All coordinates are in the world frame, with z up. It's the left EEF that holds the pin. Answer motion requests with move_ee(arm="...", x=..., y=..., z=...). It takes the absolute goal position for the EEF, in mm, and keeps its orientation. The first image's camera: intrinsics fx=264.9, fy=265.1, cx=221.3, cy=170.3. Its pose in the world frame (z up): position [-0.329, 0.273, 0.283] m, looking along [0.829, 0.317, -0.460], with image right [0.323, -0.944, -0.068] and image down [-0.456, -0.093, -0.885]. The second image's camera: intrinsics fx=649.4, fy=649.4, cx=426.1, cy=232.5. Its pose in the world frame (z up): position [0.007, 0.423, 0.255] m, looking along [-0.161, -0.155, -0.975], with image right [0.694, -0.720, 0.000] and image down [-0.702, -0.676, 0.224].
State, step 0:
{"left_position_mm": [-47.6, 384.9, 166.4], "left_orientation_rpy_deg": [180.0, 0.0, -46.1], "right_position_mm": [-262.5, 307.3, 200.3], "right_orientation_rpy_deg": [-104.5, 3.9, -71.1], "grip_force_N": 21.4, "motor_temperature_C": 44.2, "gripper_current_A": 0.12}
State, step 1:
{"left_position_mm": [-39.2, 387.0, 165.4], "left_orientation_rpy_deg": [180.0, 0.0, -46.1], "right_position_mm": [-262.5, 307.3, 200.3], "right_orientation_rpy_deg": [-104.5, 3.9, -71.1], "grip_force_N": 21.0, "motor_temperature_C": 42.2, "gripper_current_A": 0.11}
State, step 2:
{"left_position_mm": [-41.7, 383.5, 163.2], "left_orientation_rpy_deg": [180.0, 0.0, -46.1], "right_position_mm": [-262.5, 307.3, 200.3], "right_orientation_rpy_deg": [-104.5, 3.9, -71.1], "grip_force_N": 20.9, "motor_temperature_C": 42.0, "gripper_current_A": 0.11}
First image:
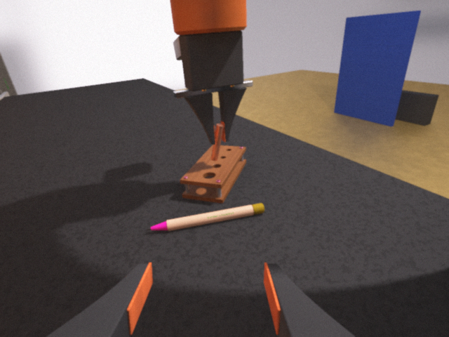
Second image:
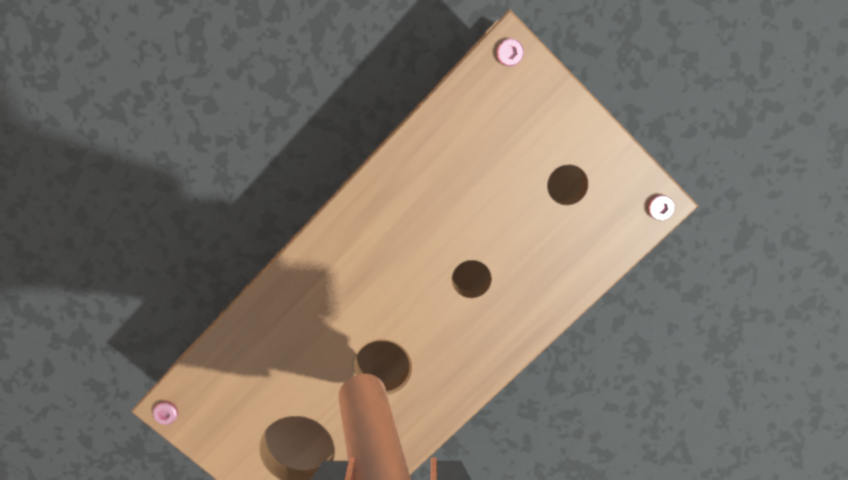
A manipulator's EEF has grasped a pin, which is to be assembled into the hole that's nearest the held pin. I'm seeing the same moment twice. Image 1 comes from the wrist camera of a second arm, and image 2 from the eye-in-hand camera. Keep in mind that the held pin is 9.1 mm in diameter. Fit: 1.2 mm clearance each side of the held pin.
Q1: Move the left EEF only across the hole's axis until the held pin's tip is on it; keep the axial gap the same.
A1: move_ee(arm="left", x=-38.9, y=381.9, z=163.2)
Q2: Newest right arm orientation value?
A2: [-104.5, 3.9, -71.1]
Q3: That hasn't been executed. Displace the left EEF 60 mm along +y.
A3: move_ee(arm="left", x=-41.7, y=443.5, z=163.2)
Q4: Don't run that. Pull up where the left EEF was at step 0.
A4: [-47.6, 384.9, 166.4]
